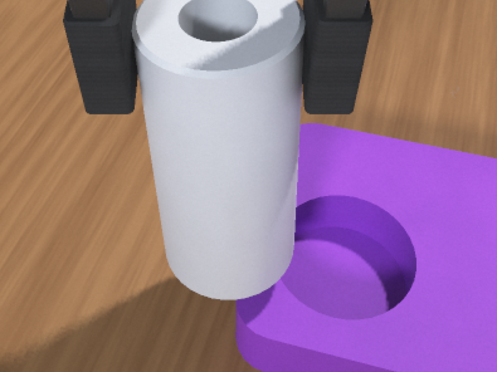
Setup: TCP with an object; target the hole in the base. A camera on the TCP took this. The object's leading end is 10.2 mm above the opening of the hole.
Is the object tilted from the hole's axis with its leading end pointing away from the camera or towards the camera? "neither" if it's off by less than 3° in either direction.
neither
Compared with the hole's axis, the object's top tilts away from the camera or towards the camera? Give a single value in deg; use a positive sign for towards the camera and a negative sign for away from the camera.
-2
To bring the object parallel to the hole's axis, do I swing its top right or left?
Right
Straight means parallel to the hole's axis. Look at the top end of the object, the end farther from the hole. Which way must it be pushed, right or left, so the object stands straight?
Right
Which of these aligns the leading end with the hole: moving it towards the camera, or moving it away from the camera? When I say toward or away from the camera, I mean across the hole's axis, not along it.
Away
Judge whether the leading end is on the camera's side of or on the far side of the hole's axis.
Camera's side
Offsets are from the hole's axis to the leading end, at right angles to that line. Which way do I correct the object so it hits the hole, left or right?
right
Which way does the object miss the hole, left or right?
left
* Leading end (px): (229,242)
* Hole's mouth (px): (344,253)
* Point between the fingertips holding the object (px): (219,75)
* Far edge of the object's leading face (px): (238,192)
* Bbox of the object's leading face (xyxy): [165, 191, 293, 299]
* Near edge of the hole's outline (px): (341,319)
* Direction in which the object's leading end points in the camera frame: [0.03, 0.74, 0.67]
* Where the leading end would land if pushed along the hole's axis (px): (229,262)
